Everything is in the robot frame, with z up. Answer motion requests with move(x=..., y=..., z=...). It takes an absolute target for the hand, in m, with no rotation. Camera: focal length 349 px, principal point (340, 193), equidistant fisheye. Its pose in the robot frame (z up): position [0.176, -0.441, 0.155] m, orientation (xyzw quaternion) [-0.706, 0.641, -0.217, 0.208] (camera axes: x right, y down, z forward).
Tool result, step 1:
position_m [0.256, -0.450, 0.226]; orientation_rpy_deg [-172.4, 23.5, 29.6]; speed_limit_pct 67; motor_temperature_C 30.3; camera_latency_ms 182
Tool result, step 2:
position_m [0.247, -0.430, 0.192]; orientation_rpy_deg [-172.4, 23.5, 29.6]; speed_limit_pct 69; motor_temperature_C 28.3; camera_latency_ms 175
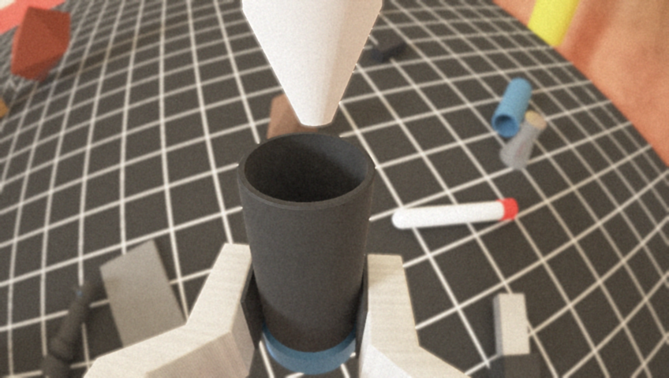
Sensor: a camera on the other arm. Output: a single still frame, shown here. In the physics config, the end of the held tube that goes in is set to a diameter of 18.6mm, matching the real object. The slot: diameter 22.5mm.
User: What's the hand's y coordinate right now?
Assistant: -0.430
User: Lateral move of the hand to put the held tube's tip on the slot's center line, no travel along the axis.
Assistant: move(x=0.253, y=-0.427, z=0.190)
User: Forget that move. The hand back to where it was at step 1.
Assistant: move(x=0.256, y=-0.450, z=0.226)
